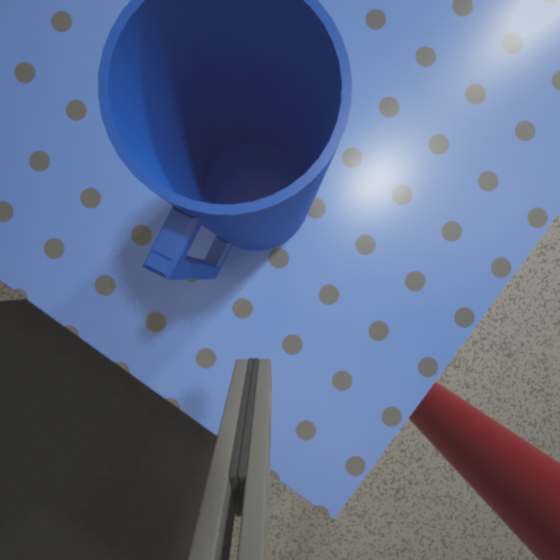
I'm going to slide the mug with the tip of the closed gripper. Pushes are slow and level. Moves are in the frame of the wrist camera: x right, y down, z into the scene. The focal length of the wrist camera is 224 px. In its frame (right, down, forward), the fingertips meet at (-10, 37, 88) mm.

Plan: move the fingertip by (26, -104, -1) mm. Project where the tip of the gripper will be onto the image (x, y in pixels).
(320, 109)

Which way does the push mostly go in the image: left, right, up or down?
up

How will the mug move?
It slides, and turns counterclockwise by about 35° (seen from above).

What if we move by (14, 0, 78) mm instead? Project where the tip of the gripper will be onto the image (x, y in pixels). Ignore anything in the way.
(285, 330)

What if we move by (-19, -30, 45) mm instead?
(232, 293)

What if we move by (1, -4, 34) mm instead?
(263, 341)

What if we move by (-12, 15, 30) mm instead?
(238, 380)
